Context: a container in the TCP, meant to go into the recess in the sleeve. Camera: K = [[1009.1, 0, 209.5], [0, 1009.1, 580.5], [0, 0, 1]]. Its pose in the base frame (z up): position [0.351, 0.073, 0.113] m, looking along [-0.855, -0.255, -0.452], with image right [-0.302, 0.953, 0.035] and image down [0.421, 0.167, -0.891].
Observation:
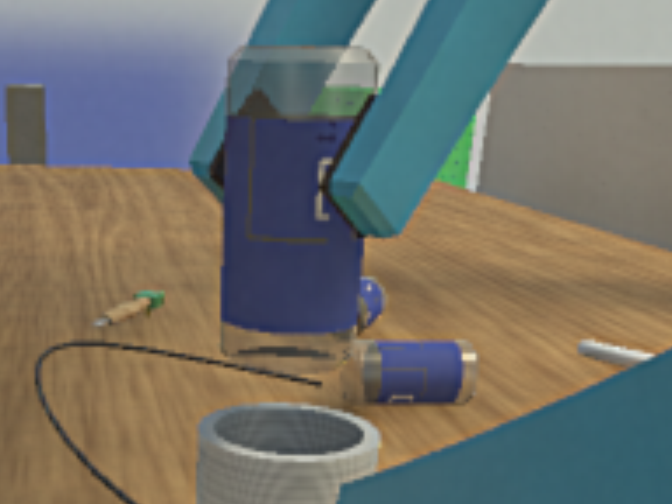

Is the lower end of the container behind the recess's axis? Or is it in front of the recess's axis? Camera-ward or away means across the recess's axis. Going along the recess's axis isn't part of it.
Behind
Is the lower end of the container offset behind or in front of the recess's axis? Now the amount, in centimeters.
Behind, 0.39 cm
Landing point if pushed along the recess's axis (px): (281, 422)
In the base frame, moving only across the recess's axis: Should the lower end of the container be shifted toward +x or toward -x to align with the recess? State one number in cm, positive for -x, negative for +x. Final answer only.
-0.35
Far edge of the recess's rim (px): (290, 407)
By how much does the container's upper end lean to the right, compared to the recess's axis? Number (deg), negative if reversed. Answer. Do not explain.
-1
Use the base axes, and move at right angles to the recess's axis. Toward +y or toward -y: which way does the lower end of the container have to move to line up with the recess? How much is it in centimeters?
+y, 0.22 cm
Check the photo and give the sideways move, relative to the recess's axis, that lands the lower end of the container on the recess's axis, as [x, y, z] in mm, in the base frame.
[3.5, 2.2, 0.0]
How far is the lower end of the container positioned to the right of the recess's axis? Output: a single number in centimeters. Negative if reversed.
-0.13
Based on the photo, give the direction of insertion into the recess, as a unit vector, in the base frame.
[0.00, 0.00, -1.00]
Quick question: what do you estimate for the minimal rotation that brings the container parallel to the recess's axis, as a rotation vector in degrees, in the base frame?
[-1, 0, 0]
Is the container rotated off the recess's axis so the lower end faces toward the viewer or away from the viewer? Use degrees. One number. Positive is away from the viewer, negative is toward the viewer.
0
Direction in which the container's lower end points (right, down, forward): [-0.02, 0.89, 0.46]
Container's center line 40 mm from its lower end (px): (300, 108)
